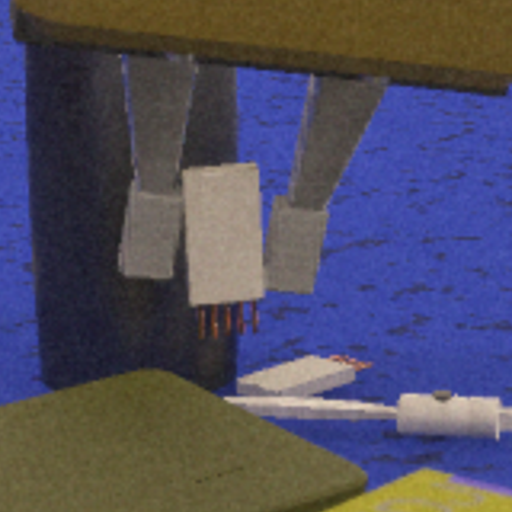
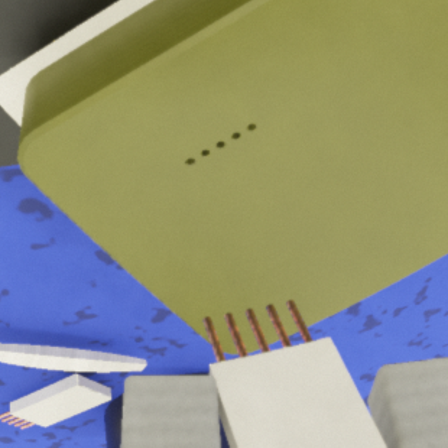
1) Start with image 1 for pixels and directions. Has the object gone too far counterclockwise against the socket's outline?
No
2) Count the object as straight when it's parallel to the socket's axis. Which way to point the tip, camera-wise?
Toward the camera.
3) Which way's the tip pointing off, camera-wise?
Away from the camera.
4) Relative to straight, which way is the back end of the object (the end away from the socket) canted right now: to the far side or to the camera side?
Camera side
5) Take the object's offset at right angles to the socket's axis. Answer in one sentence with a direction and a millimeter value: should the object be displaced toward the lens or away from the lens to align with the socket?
It should be displaced 4 mm toward the lens.
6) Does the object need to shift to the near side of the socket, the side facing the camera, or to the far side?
near
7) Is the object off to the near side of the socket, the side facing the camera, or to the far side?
far
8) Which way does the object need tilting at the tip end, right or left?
Left
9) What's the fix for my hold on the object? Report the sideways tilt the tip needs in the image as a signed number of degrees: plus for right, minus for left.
-6°
